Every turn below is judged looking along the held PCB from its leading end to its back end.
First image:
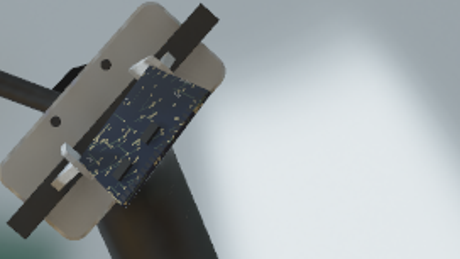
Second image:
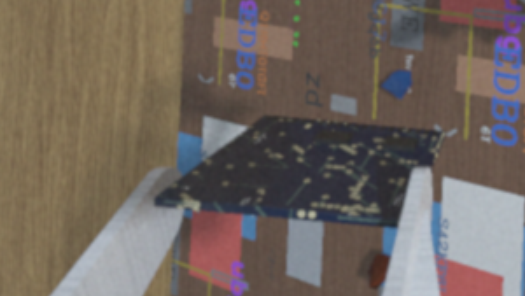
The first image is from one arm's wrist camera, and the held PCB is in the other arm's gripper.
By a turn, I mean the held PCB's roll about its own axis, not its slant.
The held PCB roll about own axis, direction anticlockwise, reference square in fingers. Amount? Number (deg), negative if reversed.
5

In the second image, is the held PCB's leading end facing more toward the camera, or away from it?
away
